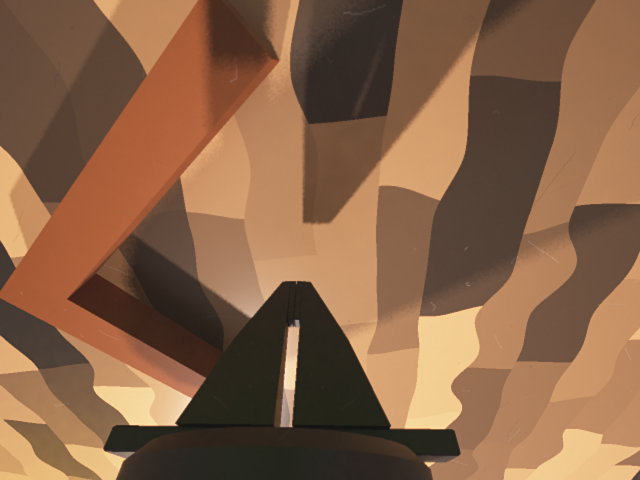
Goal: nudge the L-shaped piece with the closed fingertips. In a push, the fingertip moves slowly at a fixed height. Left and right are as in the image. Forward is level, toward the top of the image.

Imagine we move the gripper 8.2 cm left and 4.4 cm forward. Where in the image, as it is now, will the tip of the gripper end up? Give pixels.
[53, 182]

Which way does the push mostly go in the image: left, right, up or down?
left

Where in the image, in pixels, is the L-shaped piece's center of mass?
[139, 266]

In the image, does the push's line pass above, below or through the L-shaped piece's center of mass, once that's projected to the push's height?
Above it

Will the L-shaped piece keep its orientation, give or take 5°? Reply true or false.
false
